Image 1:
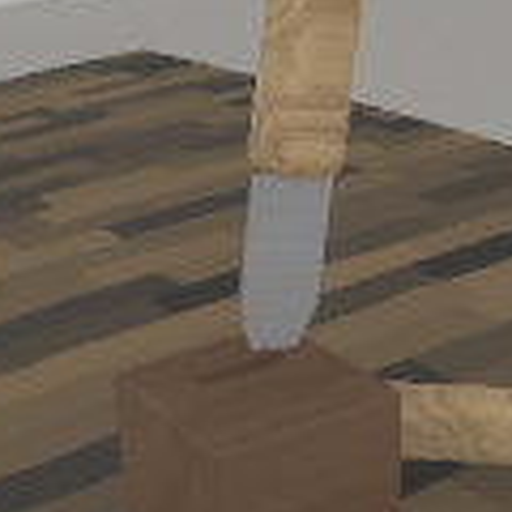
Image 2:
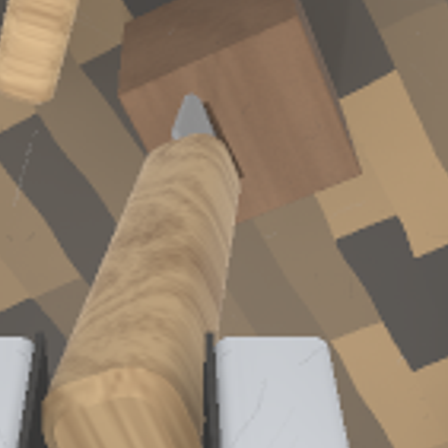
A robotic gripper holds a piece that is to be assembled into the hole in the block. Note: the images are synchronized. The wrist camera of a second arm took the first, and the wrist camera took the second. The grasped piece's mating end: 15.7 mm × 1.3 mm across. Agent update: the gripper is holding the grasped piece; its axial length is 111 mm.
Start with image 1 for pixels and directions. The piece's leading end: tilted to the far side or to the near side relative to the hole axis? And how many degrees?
8° to the near side
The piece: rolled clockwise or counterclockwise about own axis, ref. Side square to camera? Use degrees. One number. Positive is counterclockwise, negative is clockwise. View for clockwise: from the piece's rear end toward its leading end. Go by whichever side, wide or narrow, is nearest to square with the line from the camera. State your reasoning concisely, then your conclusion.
Across its leading end, its midline runs from [250, 348] to [295, 345]
Square to the camera, that would run from [246, 343] to [299, 350]
So it's rolled about 33° counterclockwise
Final answer: +33
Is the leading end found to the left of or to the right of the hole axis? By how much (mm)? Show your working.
Leading end at [273, 347], hole at [241, 369]
Gap along the axis ≈ 2.6 mm
Pushed straight in, it lands at [273, 360]
Its miss has a component of 32.6 px right
Scale that way ≈ 5.6 px/mm
Offset = 32.6 / 5.6 = 5.8 mm
Final answer: 5.8 mm right
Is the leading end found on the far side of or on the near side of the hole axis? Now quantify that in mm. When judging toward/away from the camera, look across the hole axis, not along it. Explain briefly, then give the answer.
Image 1: leading end at [273, 347], hole at [241, 369]
Image 2: leading end at [207, 121], hole at [217, 143]
Let g be the gap along the axis, d the offset away from image 1's camera, and s the offset to the right in image 1
s ≈ 5.8 mm
In image 1 it looks 3.6 mm out along the axis: 0.9 g + 0.44 d - 0.01 s = 3.6
In image 2 it looks -1.6 mm across the axis (right is positive): -0.98 d + 0.21 s = -1.6
Solving: g = 2.7 mm, d = 2.9 mm
Final answer: 2.9 mm to the far side
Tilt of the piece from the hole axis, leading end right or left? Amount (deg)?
9° left
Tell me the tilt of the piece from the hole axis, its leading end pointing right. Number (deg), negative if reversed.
-9
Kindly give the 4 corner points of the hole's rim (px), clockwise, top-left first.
[191, 379], [278, 351], [290, 359], [202, 387]
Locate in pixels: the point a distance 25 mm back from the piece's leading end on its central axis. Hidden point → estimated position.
[289, 210]
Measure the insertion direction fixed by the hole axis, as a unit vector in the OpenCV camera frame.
[0.06, 0.84, 0.54]
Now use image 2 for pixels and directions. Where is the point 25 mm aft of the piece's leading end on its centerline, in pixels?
[195, 162]
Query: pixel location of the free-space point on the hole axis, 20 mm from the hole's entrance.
[222, 194]
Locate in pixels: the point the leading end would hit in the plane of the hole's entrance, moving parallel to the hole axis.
[207, 115]
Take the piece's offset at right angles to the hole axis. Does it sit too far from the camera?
No.
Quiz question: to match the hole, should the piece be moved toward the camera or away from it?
Away from it
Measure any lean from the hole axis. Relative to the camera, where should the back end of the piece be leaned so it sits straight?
Away from the camera
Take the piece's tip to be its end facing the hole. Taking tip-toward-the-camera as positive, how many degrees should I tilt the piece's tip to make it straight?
11 degrees
